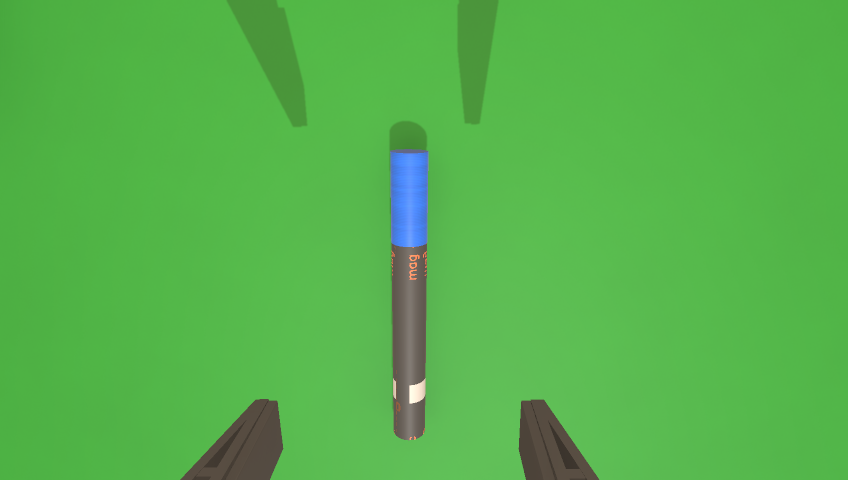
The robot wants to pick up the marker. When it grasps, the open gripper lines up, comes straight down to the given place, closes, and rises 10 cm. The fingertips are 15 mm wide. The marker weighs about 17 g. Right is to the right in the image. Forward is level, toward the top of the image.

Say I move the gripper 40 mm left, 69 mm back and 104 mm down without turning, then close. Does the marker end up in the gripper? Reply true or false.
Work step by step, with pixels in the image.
Open fingertips: [277, 402] and [398, 402]
Their height above the table: 2 mm
Way in: a finger hits the marker at [408, 421].
Answer: false
